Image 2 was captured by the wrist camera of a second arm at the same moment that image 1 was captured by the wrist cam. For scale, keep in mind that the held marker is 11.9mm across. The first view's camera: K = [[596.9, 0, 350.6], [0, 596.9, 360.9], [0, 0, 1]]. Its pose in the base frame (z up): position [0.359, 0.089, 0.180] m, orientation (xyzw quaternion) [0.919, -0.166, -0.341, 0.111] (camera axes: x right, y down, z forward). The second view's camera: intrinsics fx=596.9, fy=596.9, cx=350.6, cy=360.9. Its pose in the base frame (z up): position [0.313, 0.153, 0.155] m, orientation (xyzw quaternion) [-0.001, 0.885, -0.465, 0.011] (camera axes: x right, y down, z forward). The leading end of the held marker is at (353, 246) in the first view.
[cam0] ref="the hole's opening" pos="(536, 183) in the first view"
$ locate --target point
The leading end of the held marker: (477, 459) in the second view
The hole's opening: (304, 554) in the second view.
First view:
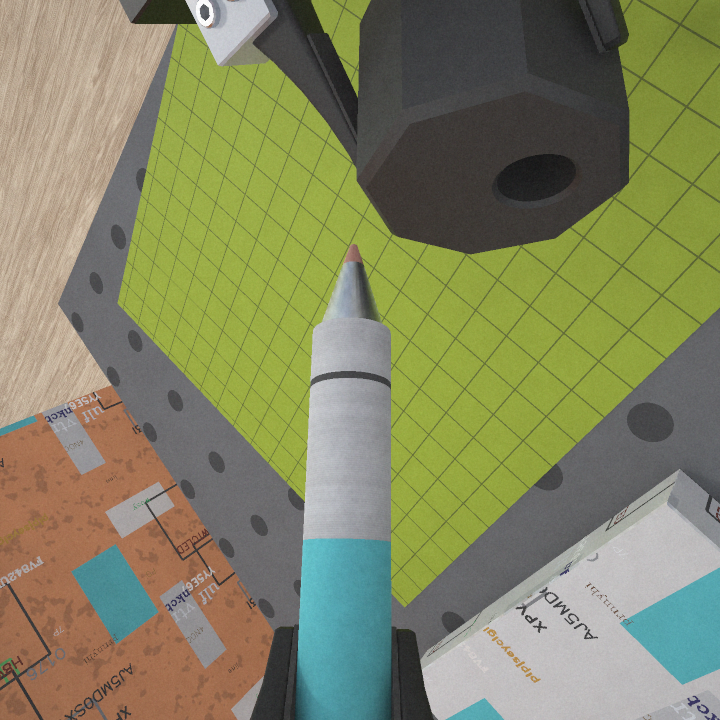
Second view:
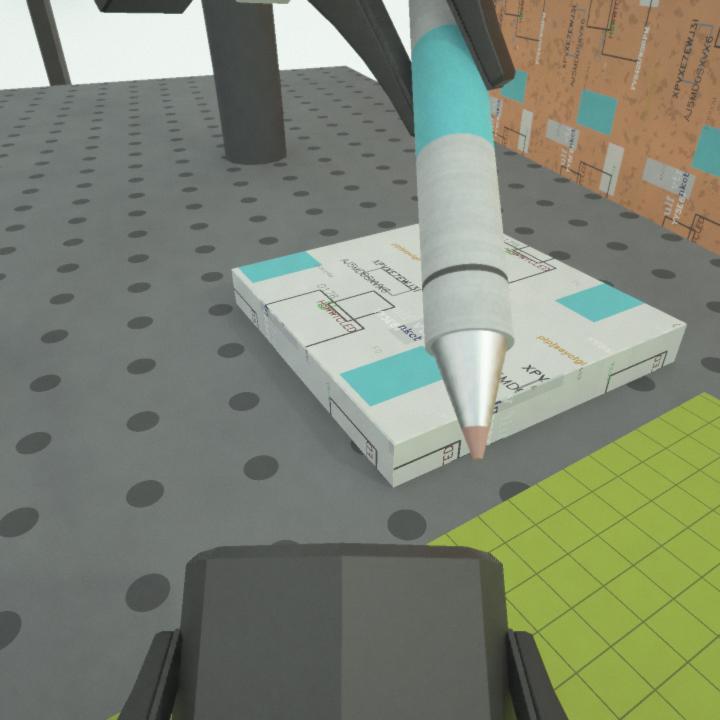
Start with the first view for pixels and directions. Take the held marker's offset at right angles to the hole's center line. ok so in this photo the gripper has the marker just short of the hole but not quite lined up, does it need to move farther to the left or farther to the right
farther to the right
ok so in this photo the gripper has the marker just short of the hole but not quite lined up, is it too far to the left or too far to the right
too far to the left
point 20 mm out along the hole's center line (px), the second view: (308, 424)
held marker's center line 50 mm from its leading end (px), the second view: (453, 140)
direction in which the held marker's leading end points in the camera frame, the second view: [0.00, 0.93, -0.36]
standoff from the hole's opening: 10.5 mm
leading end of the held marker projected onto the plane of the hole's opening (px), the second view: (484, 546)
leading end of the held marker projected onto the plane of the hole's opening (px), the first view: (354, 191)
